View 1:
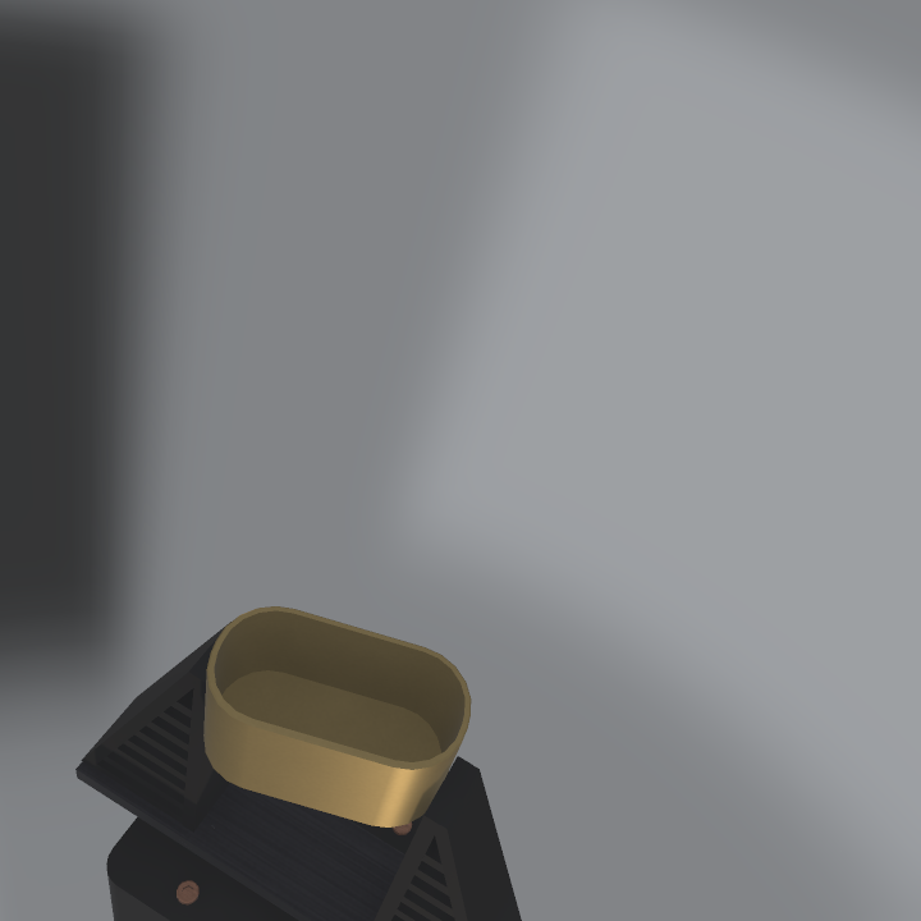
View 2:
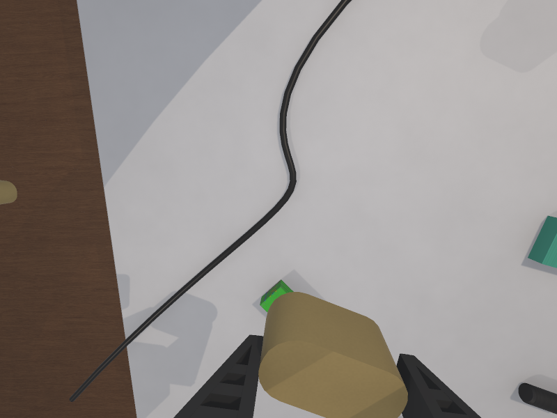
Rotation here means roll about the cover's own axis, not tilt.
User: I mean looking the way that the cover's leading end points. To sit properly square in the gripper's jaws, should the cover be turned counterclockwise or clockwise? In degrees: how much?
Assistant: 15.7° counterclockwise
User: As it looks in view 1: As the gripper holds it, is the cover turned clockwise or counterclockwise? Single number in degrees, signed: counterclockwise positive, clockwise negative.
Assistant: 15.7
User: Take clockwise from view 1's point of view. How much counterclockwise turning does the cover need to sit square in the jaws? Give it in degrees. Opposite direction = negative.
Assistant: -15.7
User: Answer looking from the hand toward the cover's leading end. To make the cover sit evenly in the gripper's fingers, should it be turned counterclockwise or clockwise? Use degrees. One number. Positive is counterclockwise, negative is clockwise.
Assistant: 15.7
